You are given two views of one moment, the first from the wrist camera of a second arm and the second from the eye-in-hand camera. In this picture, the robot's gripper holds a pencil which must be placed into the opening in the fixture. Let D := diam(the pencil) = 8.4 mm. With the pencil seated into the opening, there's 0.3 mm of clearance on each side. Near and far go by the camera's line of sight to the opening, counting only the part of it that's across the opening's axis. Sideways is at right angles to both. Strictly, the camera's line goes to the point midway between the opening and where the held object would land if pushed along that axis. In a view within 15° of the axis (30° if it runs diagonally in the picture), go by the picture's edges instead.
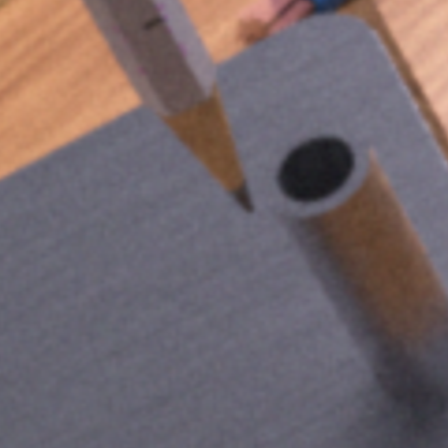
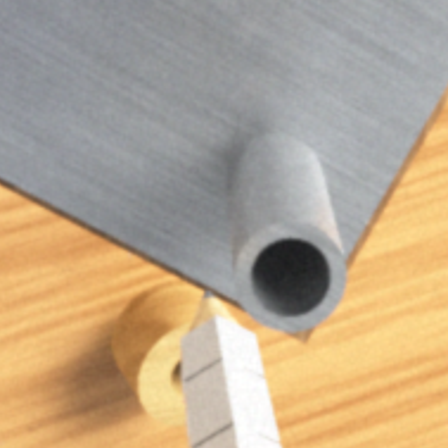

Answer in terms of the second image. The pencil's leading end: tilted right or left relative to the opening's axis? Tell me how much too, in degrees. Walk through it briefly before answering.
Leading end at [207, 294]
30 mm back along its center line: [224, 396]
If it were straight, that would be at [210, 404]
The difference has a component of 14.3 px right
At about 10.81 px/mm, that's 14.3 / 10.81 = 1.3 mm
Its back end leans asin(1.3 / 30) = 2° that way, so its leading end points left
Answer: Left, 2 degrees

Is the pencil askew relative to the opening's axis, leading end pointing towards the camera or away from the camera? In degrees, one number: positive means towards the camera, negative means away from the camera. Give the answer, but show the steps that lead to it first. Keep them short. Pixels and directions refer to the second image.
Leading end at [207, 294]
30 mm back along its center line: [224, 396]
If it were straight, that would be at [210, 404]
The difference has a component of 6.9 px towards the camera
At about 10.16 px/mm, that's 6.9 / 10.16 = 0.7 mm
Its back end leans asin(0.7 / 30) = 1° that way, so its leading end points away from the camera
Answer: -1
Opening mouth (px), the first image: [315, 169]
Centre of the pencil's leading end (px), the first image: [250, 210]
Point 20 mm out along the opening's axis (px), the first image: [247, 50]
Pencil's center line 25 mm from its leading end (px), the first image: [159, 50]
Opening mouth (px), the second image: [290, 277]
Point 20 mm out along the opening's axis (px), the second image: [301, 343]
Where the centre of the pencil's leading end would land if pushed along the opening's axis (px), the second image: [206, 282]
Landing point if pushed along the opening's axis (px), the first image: [264, 233]

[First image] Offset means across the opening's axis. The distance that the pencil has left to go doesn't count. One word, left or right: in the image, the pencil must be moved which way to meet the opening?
right

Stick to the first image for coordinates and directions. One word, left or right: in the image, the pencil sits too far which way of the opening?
left
